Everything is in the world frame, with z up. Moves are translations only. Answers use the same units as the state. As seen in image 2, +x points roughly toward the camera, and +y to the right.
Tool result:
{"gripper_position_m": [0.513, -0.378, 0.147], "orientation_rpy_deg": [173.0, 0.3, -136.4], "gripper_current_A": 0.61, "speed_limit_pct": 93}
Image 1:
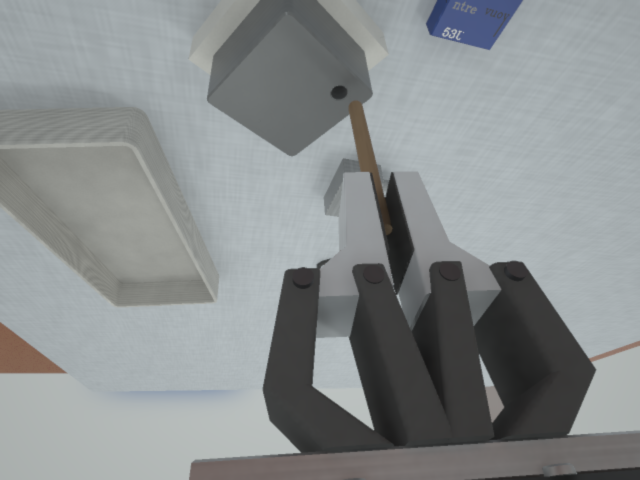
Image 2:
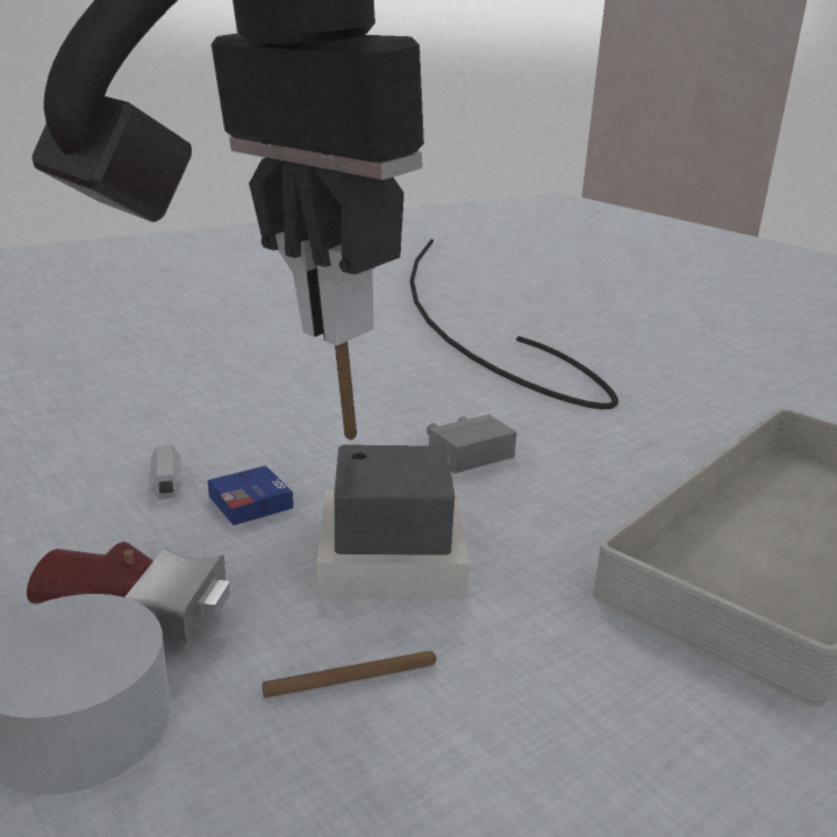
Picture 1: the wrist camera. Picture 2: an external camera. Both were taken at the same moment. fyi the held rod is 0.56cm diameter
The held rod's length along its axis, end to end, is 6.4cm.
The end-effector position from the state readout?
[0.513, -0.378, 0.147]
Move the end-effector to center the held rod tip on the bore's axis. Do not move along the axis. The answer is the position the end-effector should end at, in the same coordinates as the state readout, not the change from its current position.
[0.517, -0.374, 0.147]
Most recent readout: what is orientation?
[173.0, 0.3, -136.4]
